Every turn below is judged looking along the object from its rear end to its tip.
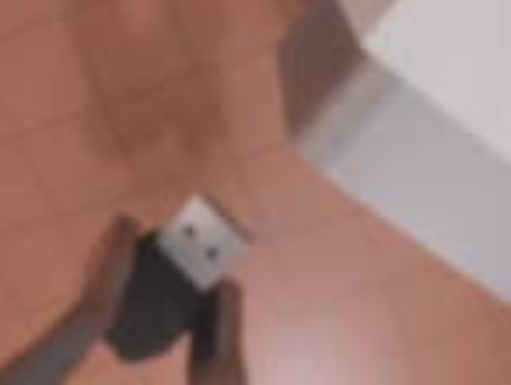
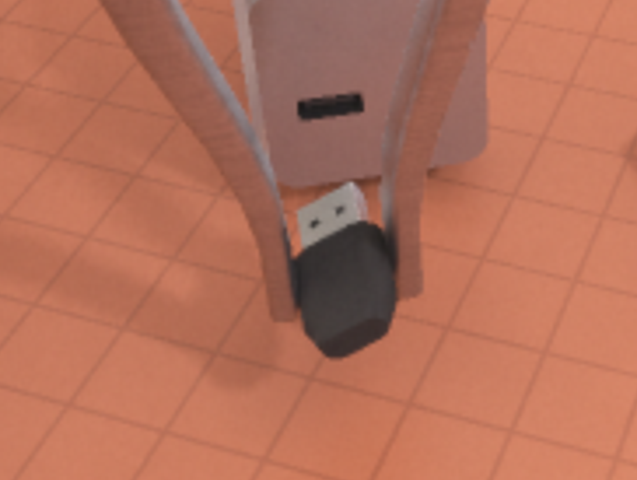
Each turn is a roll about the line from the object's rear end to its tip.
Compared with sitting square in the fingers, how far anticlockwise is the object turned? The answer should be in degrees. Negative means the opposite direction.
+26
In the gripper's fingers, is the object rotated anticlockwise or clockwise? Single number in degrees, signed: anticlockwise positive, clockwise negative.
+26
